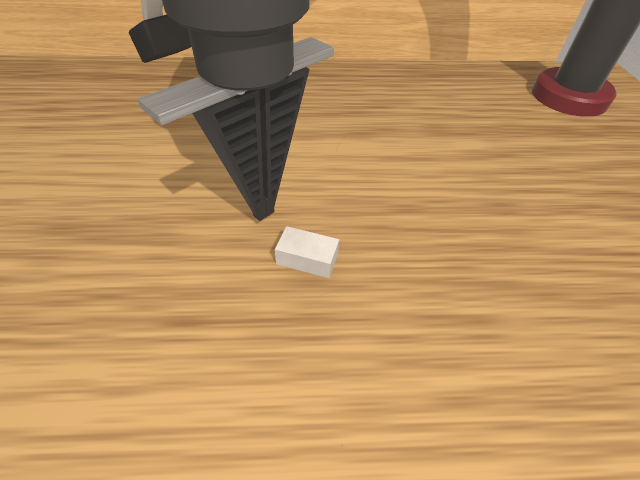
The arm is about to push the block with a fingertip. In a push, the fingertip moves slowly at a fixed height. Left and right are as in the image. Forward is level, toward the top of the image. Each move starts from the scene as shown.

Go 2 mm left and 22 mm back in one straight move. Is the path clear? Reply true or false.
true

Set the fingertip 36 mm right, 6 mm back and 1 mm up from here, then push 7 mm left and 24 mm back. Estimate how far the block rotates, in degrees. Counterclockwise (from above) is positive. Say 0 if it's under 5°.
34

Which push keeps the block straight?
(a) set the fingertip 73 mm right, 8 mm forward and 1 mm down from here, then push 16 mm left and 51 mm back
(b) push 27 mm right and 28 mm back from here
(b)

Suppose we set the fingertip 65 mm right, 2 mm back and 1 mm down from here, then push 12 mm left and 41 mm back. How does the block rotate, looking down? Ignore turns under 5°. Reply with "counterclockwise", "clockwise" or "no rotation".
clockwise

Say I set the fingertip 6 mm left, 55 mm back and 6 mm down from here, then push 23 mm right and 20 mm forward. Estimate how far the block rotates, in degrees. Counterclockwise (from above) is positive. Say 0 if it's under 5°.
-25

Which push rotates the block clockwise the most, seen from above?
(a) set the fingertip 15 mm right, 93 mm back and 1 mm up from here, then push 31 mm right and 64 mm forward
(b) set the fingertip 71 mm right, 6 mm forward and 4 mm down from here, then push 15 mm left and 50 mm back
(b)

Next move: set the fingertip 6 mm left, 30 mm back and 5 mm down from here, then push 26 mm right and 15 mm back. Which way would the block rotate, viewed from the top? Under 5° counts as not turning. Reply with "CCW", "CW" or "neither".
CCW

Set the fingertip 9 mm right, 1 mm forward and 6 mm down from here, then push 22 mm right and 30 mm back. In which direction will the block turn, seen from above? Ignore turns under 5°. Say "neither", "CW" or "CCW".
CCW

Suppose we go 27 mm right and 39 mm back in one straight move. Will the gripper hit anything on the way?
Yes

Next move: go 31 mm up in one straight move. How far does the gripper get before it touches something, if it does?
All the way
